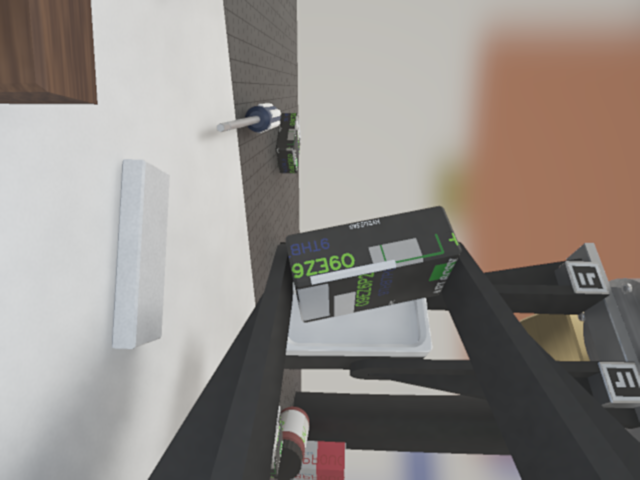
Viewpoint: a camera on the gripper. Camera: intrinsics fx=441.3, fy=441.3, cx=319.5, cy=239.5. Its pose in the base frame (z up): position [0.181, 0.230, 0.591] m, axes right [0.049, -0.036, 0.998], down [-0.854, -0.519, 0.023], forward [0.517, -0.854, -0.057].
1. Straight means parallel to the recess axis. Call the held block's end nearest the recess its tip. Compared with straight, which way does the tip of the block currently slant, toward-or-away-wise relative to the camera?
Away from the camera
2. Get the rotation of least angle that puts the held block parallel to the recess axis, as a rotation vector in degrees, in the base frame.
[5, 0, -2]
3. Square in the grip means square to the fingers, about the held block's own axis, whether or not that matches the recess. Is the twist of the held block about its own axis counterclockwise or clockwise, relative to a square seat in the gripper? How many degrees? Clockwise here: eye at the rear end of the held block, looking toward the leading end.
Counterclockwise, 12 degrees
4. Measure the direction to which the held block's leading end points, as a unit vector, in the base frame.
[0.03, -1.00, -0.01]
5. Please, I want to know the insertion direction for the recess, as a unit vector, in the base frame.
[0.00, -1.00, -0.09]
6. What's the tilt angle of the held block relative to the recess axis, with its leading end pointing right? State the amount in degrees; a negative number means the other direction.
+4
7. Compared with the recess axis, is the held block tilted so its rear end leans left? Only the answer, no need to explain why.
Yes
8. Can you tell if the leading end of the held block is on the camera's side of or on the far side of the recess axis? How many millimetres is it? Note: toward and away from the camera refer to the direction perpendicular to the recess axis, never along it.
Camera's side, 3 mm
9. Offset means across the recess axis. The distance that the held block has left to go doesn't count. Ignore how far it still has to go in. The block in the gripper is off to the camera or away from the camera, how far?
To the camera, 3 mm.
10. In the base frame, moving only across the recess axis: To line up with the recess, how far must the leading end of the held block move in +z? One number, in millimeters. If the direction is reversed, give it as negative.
0
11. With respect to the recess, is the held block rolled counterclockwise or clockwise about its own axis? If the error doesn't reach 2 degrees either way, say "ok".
Counterclockwise
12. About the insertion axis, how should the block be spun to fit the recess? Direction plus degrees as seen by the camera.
CW 12°
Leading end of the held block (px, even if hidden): (365, 287)
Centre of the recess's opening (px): (354, 314)
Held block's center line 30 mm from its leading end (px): (371, 246)
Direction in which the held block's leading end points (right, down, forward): [0.03, 0.49, 0.87]
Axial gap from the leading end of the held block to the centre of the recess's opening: 33 mm
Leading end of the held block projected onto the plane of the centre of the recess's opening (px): (354, 321)
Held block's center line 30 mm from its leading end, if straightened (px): (380, 244)
